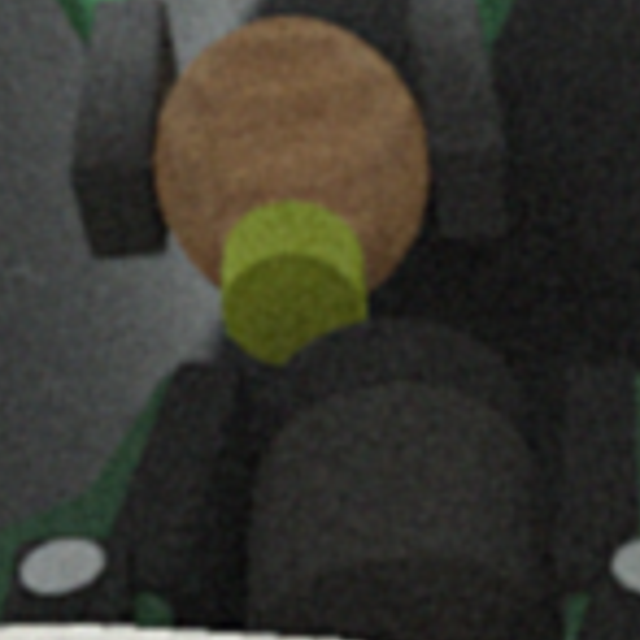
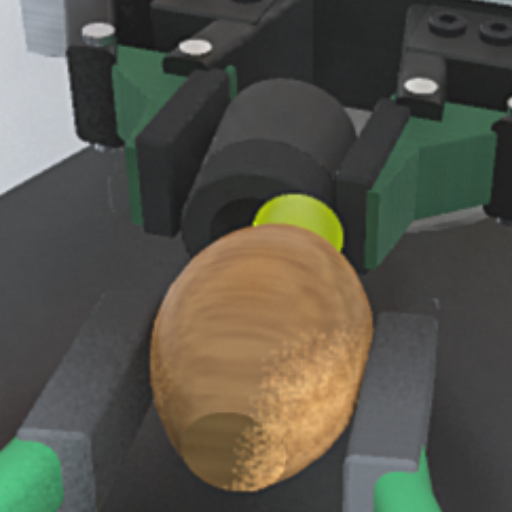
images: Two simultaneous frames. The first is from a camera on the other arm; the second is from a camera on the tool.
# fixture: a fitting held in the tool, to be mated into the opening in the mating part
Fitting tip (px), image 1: (293, 311)
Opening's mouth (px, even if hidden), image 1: (392, 426)
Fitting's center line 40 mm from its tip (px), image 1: (294, 88)
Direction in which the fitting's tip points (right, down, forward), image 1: [0.16, 0.62, -0.77]
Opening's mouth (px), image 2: (256, 238)
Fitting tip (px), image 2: (299, 231)
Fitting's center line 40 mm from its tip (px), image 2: (236, 442)
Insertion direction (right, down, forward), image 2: [0.06, -0.62, 0.78]
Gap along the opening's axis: 7.2 mm
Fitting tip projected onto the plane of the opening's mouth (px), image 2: (307, 201)
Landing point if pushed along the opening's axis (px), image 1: (292, 363)
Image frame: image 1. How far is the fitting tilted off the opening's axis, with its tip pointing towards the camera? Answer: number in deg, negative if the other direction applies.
-1
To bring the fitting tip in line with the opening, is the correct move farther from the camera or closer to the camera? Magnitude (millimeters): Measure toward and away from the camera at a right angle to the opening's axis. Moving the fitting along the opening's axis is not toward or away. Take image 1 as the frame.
Farther, 6.1 mm
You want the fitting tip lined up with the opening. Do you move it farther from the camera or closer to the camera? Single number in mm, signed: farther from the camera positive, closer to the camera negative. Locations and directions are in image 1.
6.1
